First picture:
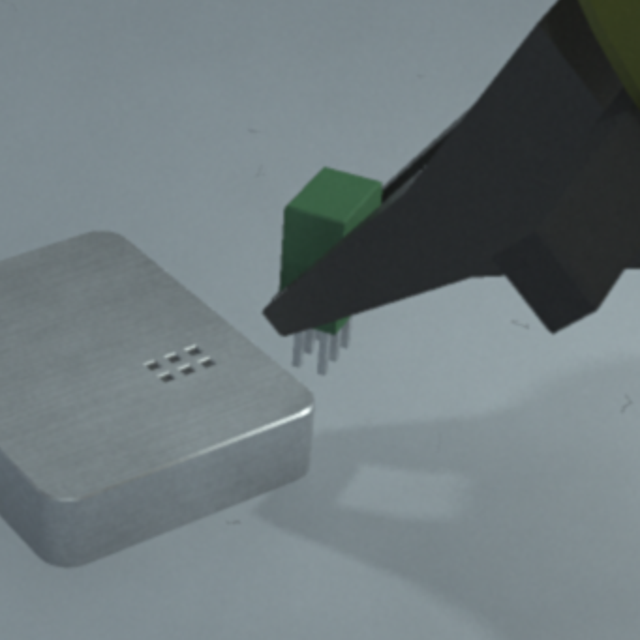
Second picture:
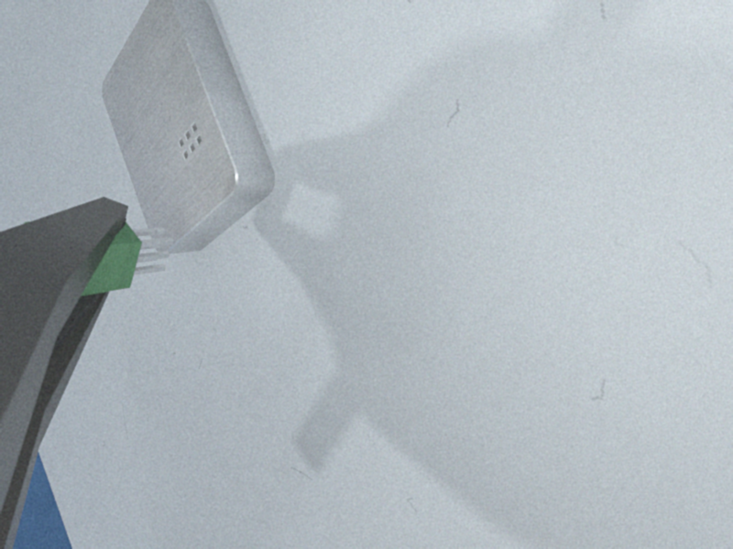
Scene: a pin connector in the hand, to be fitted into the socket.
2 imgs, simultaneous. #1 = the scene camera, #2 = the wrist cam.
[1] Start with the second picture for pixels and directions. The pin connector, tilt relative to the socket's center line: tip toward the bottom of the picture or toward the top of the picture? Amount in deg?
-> 0 degrees

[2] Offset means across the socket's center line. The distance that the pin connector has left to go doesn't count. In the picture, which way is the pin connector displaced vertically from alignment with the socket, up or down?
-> Down

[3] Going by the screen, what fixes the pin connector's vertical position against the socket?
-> Bring it higher

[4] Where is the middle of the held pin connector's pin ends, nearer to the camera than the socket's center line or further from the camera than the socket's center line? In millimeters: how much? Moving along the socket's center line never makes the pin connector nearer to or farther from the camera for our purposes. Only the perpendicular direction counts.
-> nearer, 15.4 mm

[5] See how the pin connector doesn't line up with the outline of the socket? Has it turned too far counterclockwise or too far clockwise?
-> counterclockwise

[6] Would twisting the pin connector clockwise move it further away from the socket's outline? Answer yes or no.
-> No
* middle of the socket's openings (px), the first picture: (180, 363)
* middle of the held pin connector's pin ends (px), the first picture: (321, 355)
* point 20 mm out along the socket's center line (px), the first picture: (184, 244)
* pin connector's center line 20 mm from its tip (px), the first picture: (331, 222)
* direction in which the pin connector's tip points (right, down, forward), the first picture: [0.00, 0.80, 0.60]
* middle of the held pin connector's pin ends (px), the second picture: (163, 249)
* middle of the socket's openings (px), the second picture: (189, 141)
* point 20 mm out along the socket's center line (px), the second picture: (106, 133)
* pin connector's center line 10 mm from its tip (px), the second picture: (114, 254)
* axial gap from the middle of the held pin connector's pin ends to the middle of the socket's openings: 17.5 mm
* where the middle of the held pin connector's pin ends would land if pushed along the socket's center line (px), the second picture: (232, 242)
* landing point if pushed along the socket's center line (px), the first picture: (312, 462)

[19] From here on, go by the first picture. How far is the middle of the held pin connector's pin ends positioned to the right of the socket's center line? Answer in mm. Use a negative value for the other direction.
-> 19.0

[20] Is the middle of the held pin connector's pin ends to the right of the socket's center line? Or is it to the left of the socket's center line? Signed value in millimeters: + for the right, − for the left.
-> 19.0

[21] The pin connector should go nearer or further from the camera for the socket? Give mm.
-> Further, 21.7 mm.

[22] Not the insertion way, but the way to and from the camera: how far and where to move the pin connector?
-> 21.7 mm farther from the camera
